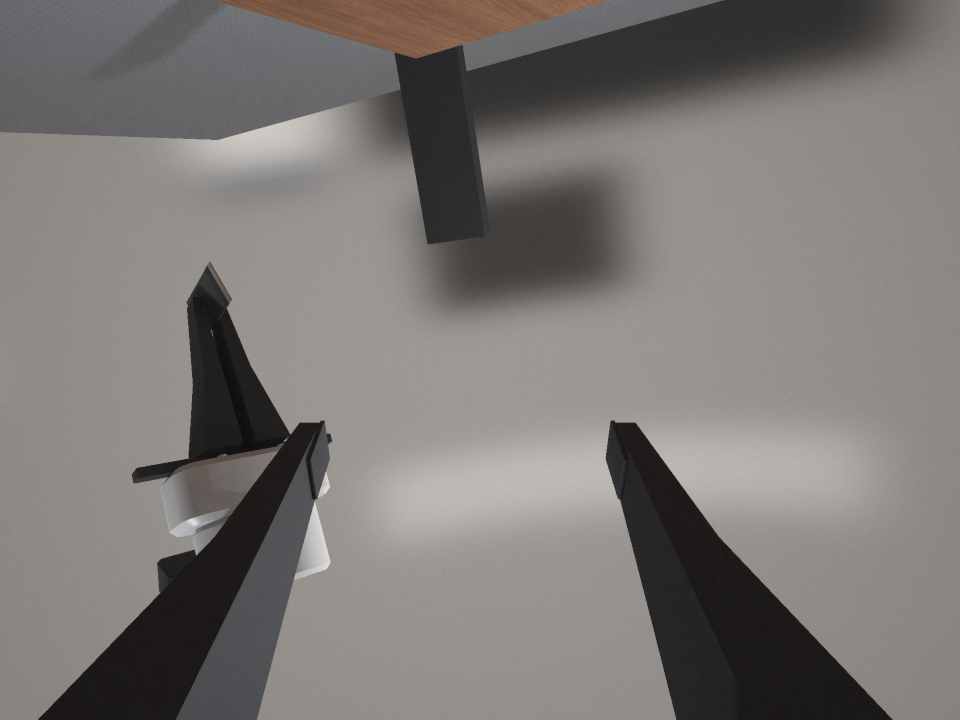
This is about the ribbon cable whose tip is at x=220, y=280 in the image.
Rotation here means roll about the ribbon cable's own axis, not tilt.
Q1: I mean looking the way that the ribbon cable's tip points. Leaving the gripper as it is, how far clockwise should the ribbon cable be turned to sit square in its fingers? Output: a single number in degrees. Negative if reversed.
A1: -17
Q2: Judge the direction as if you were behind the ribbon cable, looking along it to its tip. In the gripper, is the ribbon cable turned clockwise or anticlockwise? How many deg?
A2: 17° clockwise
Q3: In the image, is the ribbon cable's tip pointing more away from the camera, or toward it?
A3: toward
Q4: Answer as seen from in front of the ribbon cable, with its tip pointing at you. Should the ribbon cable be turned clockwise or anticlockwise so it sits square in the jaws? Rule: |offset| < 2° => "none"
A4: clockwise
